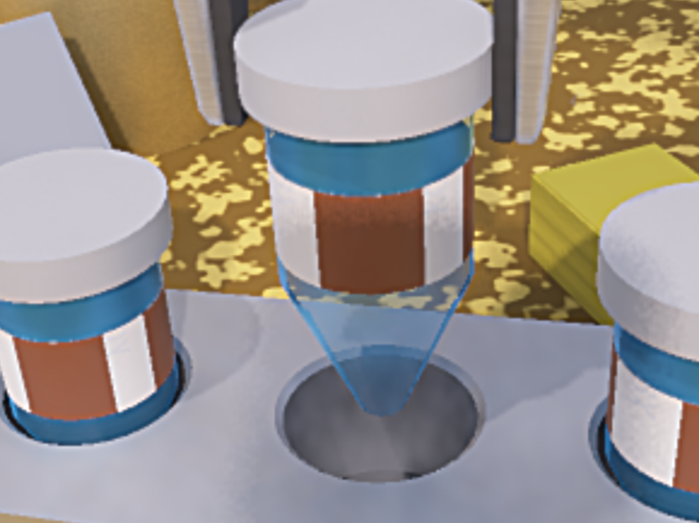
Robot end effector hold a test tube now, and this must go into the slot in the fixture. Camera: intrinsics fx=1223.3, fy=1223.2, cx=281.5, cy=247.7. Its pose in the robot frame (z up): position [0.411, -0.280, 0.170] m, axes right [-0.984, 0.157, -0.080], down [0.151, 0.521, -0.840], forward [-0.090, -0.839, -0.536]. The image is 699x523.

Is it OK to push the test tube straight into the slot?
Yes. It's lined up and straight, so slide it straight in.
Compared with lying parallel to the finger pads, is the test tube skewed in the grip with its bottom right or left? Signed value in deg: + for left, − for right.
0
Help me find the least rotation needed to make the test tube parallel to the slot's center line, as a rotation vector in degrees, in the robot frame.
[0, 0, 0]
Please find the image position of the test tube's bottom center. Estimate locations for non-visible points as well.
(382, 401)
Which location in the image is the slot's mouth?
(379, 408)
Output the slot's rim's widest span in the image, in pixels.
196 px
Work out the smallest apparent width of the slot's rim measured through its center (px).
127 px
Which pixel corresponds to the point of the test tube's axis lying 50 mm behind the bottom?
(364, 39)
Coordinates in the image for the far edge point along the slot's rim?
(376, 349)
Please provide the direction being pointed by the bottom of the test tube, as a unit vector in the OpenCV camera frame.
[0.08, 0.84, 0.54]
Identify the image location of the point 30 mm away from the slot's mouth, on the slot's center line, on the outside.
(369, 210)
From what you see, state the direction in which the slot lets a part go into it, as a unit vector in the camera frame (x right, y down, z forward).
[0.08, 0.84, 0.54]
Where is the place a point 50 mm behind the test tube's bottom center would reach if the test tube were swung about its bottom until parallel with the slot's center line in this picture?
(365, 39)
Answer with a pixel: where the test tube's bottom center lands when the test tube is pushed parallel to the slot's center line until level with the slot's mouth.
(382, 409)
